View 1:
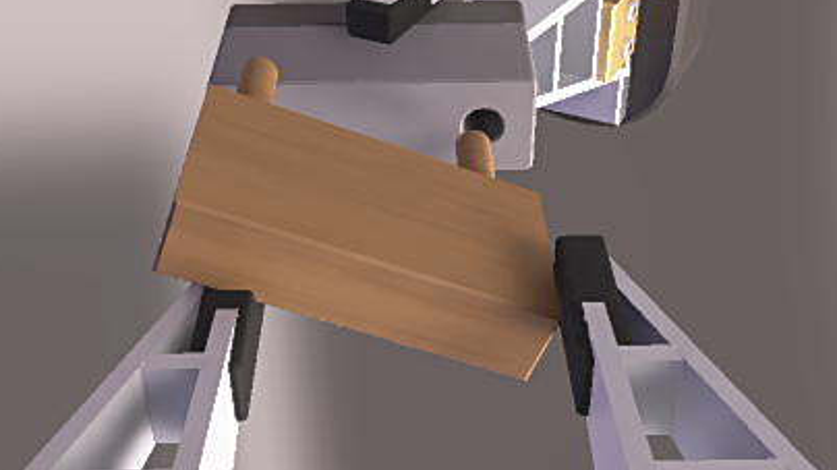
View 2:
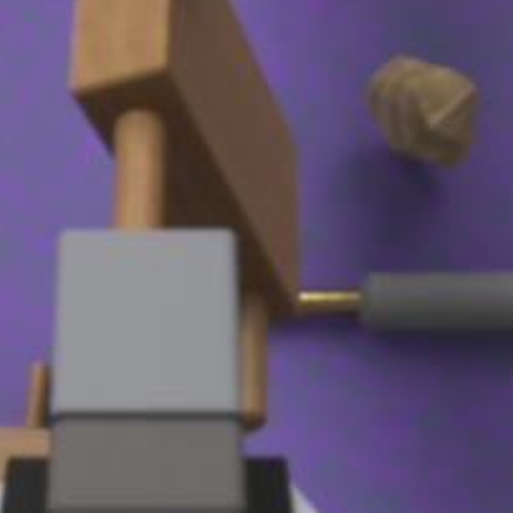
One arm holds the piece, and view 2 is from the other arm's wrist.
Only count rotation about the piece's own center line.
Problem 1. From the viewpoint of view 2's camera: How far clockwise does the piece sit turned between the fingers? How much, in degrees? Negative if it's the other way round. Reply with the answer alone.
-22

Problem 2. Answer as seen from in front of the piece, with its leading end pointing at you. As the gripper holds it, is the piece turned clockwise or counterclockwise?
counterclockwise

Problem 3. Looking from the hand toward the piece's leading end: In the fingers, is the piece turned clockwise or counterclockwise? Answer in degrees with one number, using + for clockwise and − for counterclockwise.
+22

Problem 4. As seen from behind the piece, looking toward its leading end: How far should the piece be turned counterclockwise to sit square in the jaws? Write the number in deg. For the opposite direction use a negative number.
+22
